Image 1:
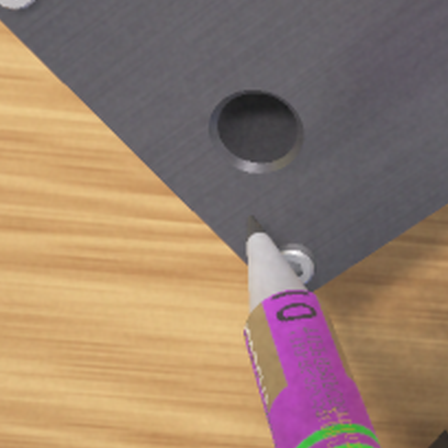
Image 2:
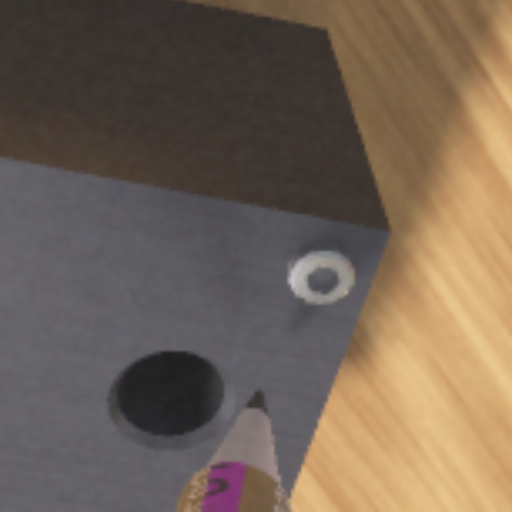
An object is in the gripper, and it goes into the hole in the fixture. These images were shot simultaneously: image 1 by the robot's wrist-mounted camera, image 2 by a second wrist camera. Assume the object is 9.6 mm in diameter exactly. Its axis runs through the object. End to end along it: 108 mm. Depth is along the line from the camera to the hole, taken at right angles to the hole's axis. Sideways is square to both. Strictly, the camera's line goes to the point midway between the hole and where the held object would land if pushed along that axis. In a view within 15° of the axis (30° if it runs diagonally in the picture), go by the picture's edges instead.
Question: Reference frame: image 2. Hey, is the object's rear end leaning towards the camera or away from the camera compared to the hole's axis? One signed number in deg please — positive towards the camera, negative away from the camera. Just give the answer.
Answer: 20
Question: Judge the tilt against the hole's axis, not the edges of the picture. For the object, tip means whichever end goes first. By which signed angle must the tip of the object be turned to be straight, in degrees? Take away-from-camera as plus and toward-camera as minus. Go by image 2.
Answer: -20°
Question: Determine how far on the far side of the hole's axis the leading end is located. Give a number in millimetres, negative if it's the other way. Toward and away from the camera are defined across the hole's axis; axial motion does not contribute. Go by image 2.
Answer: -4.7
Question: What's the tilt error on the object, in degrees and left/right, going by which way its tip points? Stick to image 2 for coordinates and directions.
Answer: 10° right
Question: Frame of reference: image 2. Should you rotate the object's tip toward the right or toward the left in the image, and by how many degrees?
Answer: Toward the left, 10°
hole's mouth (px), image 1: [256, 132]
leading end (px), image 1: [250, 218]
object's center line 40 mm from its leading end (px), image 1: [321, 428]
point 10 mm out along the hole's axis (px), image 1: [239, 171]
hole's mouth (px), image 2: [171, 400]
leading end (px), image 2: [259, 395]
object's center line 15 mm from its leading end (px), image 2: [244, 472]
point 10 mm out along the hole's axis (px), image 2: [180, 479]
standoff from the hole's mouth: 5.8 mm
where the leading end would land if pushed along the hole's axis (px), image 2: [251, 352]
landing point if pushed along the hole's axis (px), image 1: [259, 194]
